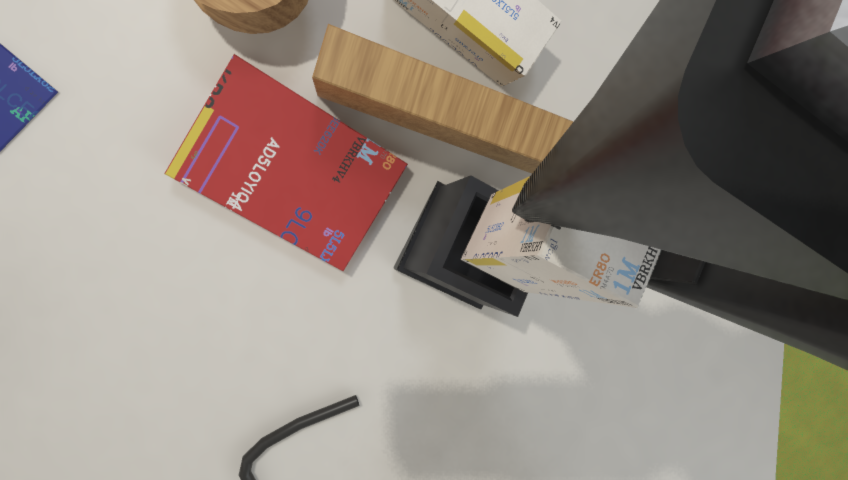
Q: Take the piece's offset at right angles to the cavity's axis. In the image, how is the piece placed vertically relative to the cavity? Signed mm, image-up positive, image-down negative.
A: +1.8 mm
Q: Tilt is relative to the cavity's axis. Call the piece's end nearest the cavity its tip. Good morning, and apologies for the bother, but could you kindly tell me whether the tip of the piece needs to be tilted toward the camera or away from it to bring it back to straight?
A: Toward
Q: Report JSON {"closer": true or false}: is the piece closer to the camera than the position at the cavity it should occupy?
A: {"closer": false}
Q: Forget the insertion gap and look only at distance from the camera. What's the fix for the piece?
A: Move it toward the camera.
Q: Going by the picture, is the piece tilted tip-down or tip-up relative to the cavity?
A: tip-down
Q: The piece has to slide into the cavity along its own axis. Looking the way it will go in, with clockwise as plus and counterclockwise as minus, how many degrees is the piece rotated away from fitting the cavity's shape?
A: +1.7°
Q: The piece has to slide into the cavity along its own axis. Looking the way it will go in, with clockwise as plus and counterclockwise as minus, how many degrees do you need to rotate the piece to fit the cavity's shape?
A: -1.7°
